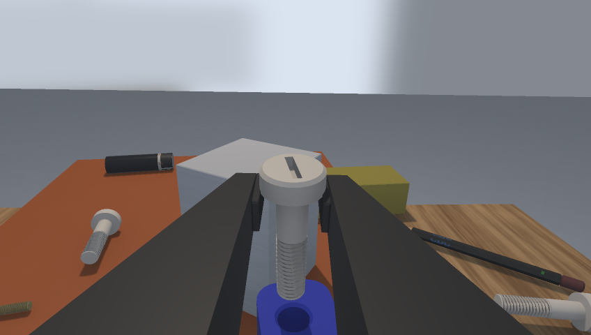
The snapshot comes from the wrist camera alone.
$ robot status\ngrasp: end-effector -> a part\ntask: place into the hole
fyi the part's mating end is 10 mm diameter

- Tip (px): [290, 289]
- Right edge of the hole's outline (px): [310, 317]
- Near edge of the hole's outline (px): [293, 329]
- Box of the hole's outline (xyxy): [277, 304, 309, 329]
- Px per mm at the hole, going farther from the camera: 2.2
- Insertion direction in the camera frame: [-0.02, 0.93, 0.37]
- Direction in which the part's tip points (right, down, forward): [-0.02, 0.88, 0.47]
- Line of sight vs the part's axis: 42°
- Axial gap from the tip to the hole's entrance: 9.9 mm
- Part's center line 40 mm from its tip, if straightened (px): [293, 183]
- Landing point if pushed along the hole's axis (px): [290, 311]
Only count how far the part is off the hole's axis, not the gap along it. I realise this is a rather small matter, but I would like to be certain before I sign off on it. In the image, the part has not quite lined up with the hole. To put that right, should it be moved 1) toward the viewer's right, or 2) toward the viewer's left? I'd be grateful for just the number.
1
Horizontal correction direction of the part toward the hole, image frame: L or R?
R
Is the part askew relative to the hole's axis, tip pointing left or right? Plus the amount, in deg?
0°
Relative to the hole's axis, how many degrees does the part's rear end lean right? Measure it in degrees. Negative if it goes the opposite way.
0
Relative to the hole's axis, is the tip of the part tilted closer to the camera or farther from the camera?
Farther
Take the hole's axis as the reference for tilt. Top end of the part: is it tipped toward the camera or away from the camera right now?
toward
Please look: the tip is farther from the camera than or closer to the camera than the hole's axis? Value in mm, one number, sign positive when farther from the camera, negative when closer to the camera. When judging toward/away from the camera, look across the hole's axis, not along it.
2.2
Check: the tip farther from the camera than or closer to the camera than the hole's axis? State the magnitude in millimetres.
Farther, 2.2 mm
